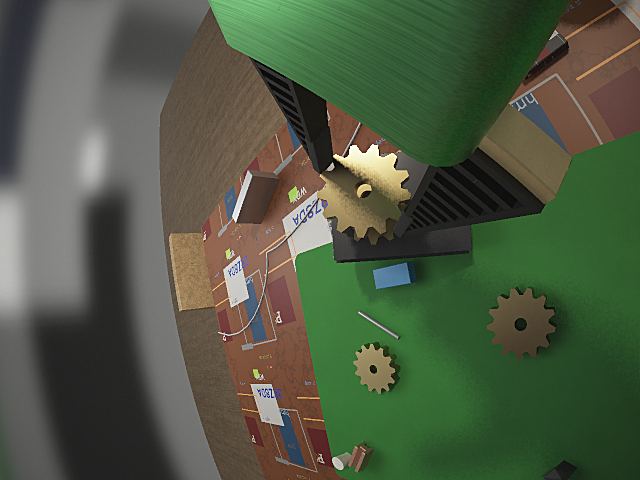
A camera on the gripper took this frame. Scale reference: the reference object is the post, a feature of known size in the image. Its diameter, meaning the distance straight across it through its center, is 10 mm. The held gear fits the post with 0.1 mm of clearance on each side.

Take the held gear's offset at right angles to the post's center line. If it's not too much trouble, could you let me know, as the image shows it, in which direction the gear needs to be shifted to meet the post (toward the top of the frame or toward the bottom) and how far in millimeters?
Toward the bottom of the frame, 3.0 mm
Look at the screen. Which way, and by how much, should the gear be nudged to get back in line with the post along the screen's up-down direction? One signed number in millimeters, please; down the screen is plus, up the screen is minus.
+3.0 mm
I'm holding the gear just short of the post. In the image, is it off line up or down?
up
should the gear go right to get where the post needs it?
yes
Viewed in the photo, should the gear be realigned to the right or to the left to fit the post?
Right
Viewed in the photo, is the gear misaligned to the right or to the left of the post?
Left
